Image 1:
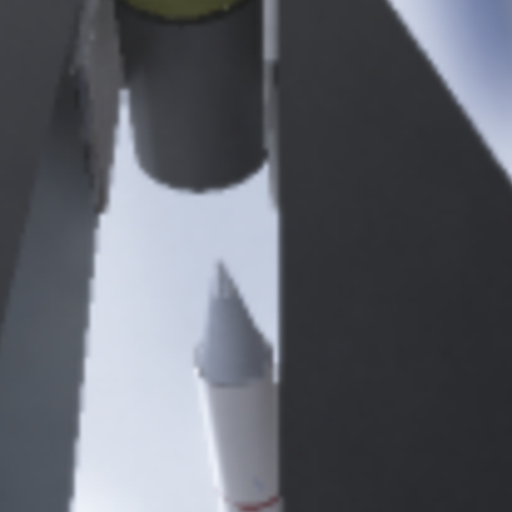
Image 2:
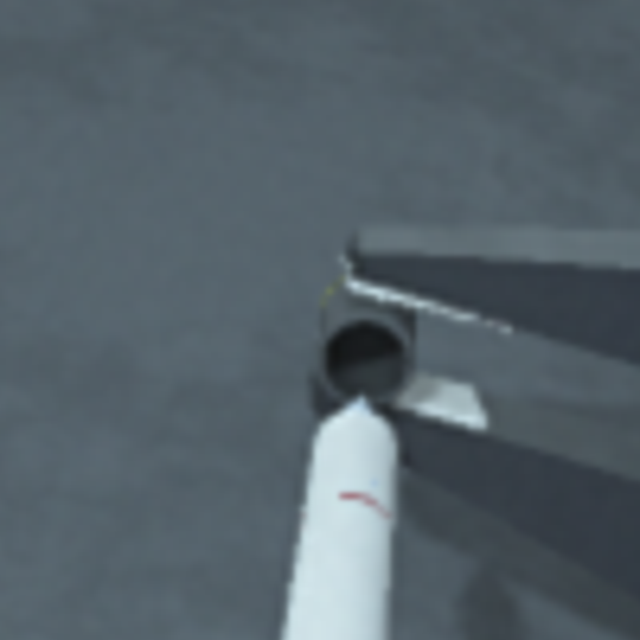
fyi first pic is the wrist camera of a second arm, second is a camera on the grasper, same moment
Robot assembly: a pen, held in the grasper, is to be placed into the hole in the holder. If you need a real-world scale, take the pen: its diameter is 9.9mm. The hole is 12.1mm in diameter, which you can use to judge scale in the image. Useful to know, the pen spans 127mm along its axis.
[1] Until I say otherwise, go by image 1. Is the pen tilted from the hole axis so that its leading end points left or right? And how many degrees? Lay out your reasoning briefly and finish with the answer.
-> Leading end at (219, 264)
50 mm back along its center line: (254, 495)
If it were straight, that would be at (244, 499)
The difference has a component of 10.3 px right
At about 7.16 px/mm, that's 10.3 / 7.16 = 1.4 mm
Its back end leans asin(1.4 / 50) = 2° that way, so its leading end points left
Answer: 2° left
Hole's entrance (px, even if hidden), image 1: (204, 145)
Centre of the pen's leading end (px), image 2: (360, 403)
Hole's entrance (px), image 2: (365, 361)
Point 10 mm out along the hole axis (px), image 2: (363, 381)
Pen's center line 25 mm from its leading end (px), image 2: (353, 470)
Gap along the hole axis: 19.0 mm
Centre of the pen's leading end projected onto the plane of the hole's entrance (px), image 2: (362, 363)
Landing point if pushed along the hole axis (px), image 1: (207, 144)
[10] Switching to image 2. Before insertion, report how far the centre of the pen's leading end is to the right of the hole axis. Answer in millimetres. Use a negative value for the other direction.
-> -0.3
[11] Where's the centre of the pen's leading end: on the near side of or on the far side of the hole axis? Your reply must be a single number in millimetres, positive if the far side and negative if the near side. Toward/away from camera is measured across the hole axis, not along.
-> 0.3
